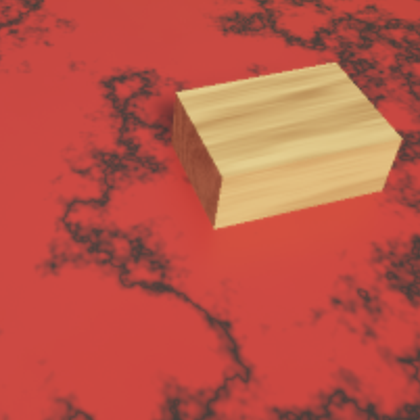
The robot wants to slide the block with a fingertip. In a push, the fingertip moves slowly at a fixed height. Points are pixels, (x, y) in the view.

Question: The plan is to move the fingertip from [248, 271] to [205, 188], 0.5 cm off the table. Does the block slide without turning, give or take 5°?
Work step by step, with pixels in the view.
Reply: In the view, it goes mostly up.
The center of mass is at [278, 141]. Projected to the push's height, it's at [274, 156].
The push's line passes left of the center of mass.
Pushing up, left of the center of mass, turns it clockwise.
Answer: No.
